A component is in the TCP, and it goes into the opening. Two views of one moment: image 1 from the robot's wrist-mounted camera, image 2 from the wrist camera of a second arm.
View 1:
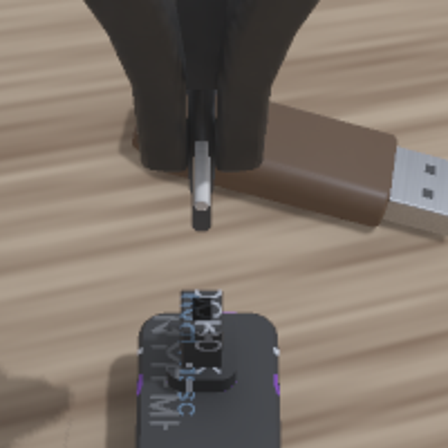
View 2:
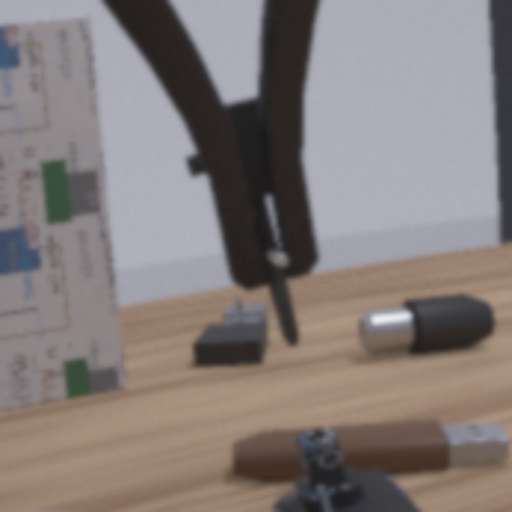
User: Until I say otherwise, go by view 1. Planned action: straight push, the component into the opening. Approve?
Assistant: Yes. It's lined up and straight, so slide it straight in.
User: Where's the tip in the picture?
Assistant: (201, 225)
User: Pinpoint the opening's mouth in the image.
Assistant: (201, 308)
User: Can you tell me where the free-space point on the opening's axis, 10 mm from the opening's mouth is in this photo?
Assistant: (201, 254)
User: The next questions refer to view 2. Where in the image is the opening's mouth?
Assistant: (315, 436)
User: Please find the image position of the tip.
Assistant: (293, 344)
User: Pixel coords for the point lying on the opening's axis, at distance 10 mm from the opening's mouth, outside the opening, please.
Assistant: (300, 374)
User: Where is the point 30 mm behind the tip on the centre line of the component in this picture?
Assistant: (243, 149)
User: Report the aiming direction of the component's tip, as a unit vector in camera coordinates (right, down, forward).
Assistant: [0.24, 0.90, 0.37]
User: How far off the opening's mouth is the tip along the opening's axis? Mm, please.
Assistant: 14.8 mm
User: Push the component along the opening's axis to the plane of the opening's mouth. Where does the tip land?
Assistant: (315, 436)
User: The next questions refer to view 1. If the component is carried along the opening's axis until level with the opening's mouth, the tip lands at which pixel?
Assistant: (201, 308)
